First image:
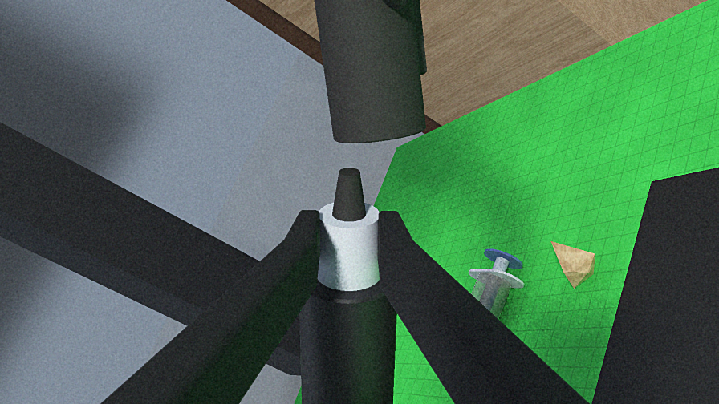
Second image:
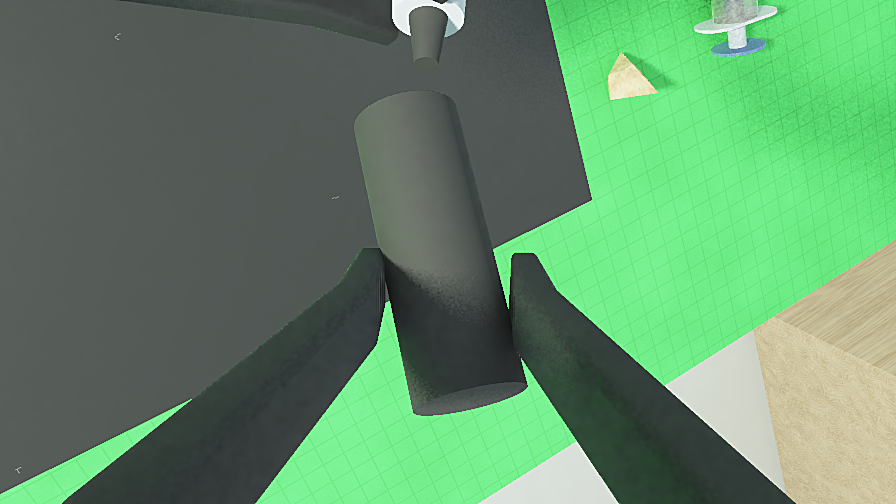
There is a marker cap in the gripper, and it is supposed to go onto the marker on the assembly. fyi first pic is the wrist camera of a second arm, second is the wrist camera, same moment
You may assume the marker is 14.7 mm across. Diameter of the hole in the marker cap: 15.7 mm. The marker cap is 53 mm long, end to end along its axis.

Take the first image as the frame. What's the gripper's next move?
Tilt the marker cap's back end 8° to the right and 11° nearer to the camera, pivoting on its leading end. Shift the marker cap 6 mm to the left. Then push it straight on.
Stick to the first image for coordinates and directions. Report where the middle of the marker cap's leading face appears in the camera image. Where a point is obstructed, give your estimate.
[379, 134]
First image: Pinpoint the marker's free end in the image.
[349, 171]
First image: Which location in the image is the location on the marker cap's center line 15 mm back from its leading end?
[370, 60]
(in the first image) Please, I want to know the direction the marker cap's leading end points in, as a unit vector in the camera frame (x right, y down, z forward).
[0.13, 0.96, 0.24]
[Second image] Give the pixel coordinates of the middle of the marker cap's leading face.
[405, 118]
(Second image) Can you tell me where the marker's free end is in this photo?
[426, 64]
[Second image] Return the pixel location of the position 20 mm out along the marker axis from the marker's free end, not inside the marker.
[421, 163]
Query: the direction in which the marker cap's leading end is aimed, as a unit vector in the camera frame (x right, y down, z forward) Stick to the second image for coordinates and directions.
[-0.22, -0.92, 0.34]
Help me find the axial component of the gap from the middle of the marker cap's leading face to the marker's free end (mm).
8
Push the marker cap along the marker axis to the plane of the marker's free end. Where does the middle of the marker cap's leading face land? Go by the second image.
[407, 78]
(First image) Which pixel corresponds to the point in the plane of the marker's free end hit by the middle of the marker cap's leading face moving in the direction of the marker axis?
[378, 171]
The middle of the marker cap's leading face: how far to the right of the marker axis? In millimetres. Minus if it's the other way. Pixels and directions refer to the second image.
-3
